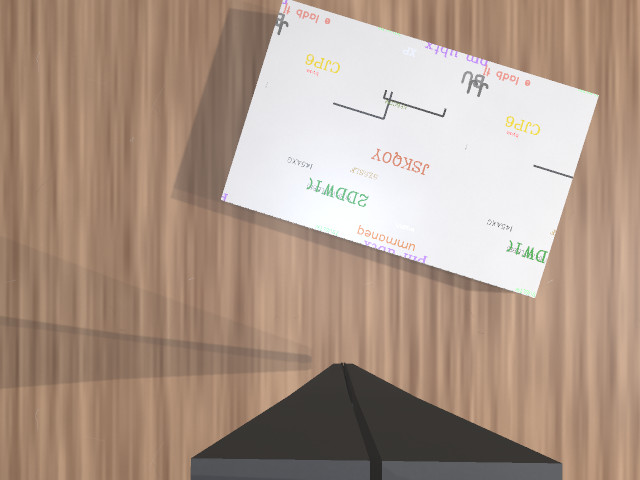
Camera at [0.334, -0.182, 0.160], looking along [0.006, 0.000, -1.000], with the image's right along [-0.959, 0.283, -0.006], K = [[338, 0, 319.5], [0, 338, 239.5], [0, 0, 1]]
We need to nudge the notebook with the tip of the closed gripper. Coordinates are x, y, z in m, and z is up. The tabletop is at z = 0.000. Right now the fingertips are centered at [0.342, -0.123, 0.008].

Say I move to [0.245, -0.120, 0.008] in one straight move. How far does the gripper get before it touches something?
All the way

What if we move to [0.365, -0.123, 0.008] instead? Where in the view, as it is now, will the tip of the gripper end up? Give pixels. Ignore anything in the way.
[292, 385]

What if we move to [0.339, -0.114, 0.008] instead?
[354, 388]

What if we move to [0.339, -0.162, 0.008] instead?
[324, 287]

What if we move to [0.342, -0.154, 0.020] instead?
[323, 310]
